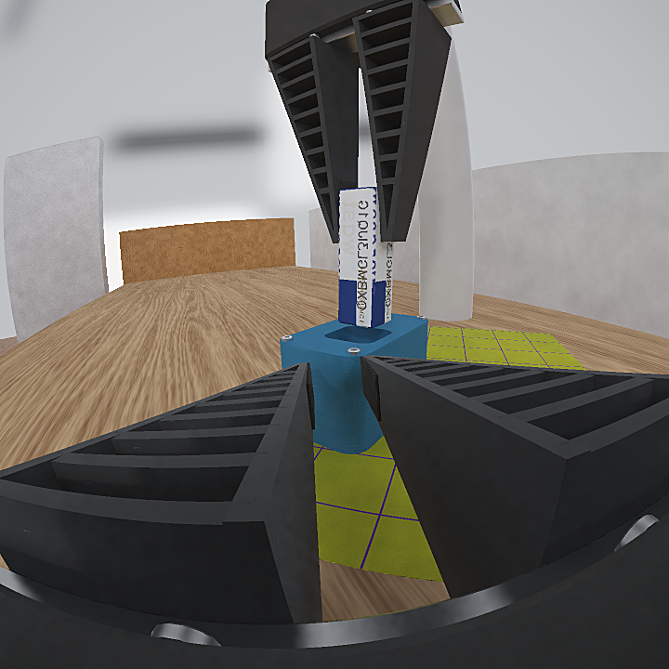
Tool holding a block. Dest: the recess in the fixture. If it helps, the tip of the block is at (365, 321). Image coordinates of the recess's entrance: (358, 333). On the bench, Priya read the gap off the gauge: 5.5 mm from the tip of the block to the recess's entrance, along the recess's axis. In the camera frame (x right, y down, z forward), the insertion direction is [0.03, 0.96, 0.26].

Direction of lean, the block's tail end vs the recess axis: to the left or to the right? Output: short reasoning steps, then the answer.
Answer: Bottom at (365, 321)
50 mm back along its center line: (366, 217)
If it were straight, that would be at (363, 217)
The difference has a component of 3.8 px to the right
At about 2.16 px/mm, that's 3.8 / 2.16 = 1.8 mm
Its tail end leans asin(1.8 / 50) = 2° that way, so its bottom points to the left
Answer: right
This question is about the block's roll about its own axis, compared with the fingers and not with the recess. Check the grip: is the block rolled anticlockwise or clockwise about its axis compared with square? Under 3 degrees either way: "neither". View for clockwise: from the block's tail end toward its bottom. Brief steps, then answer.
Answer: Across its bottom, its midline runs from (349, 319) to (381, 324)
Square in the fingers, that would run from (349, 319) to (381, 324)
So it's rolled about 0°
Answer: neither
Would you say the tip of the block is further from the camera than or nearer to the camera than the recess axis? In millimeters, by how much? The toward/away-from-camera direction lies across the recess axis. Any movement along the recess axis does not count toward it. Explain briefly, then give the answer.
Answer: Bottom at (365, 321), recess at (358, 333)
Gap along the axis ≈ 5.5 mm
Pushed straight in, it lands at (365, 332)
Its miss has a component of 1.0 px further from the camera
Scale that way ≈ 0.54 px/mm
Offset = 1.0 / 0.54 = 1.9 mm
Answer: further, 1.9 mm
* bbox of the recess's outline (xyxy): [319, 324, 395, 345]
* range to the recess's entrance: 16.2 cm
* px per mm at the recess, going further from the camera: 0.5
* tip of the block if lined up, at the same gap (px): (358, 322)
